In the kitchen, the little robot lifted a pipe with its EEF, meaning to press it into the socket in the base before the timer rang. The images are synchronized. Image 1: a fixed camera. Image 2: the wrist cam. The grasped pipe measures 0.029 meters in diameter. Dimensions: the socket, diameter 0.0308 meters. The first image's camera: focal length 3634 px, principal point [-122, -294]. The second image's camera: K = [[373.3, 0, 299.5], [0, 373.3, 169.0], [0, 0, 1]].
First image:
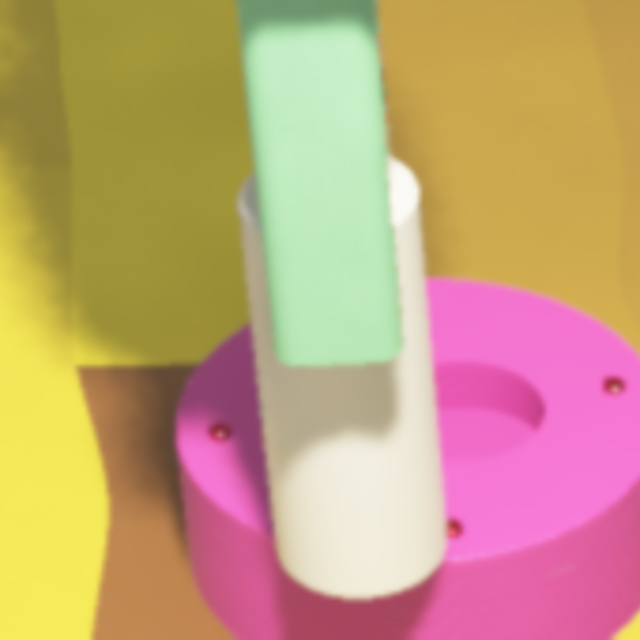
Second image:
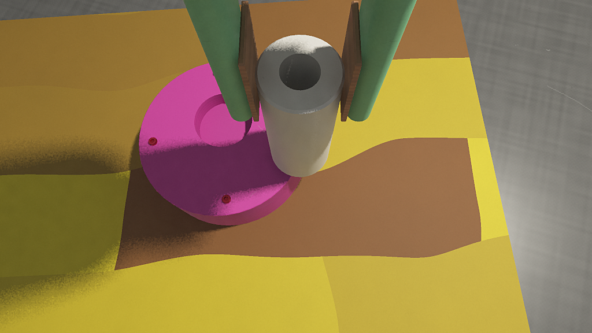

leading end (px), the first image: [361, 540]
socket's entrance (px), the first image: [458, 410]
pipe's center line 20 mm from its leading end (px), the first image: [352, 446]
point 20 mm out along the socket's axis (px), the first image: [452, 317]
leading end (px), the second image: [299, 149]
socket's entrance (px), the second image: [223, 119]
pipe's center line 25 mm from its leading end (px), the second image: [299, 129]
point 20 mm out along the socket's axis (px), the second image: [213, 101]
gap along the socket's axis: 2.6 mm
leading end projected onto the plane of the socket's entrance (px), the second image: [300, 151]
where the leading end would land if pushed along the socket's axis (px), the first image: [362, 553]
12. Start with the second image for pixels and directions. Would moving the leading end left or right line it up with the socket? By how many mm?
32.3 mm left
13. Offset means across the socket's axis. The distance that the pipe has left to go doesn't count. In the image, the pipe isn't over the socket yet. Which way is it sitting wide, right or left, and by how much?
Right, 32.3 mm
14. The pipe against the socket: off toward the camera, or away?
toward the camera
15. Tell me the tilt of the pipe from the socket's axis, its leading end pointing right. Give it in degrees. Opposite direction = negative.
-1.6
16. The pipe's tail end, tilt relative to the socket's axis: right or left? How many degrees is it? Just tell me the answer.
1.6 degrees right
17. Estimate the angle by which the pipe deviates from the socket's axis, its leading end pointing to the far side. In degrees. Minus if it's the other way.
1.4
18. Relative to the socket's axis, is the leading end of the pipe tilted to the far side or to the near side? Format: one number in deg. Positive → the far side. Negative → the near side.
1.4
